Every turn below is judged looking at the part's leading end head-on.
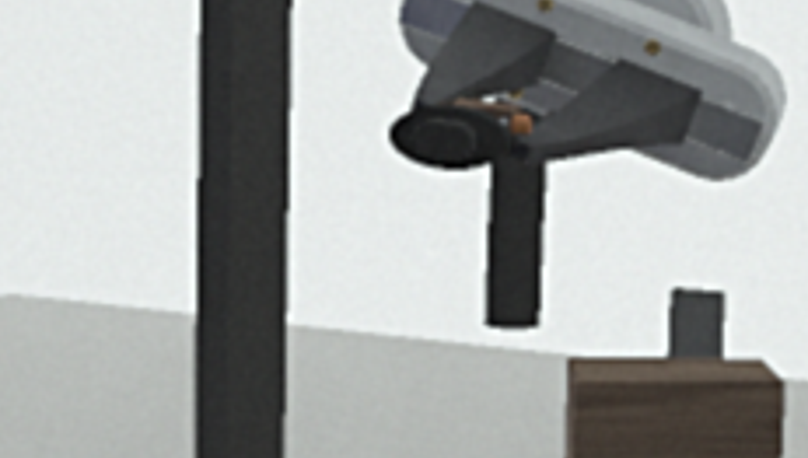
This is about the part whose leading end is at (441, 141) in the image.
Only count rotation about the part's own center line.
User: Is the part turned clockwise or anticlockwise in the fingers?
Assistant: anticlockwise
